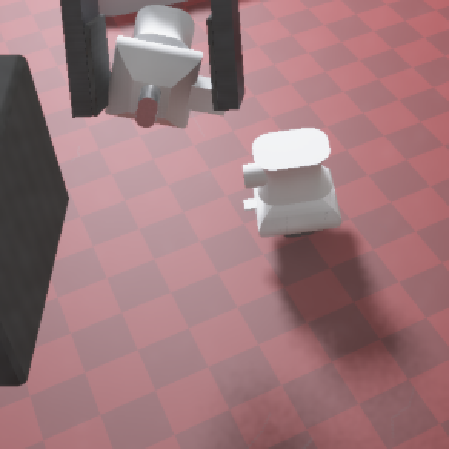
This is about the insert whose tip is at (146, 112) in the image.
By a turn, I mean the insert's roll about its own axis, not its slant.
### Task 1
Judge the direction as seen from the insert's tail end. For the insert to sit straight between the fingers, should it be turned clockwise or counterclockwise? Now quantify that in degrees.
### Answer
Clockwise, 17°

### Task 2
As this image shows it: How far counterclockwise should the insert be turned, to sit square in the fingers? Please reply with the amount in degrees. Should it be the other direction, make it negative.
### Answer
+17

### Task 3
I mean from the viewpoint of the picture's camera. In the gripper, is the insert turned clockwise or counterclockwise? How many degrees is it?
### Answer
Clockwise, 17°

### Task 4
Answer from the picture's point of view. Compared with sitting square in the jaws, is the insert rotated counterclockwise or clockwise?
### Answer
Clockwise
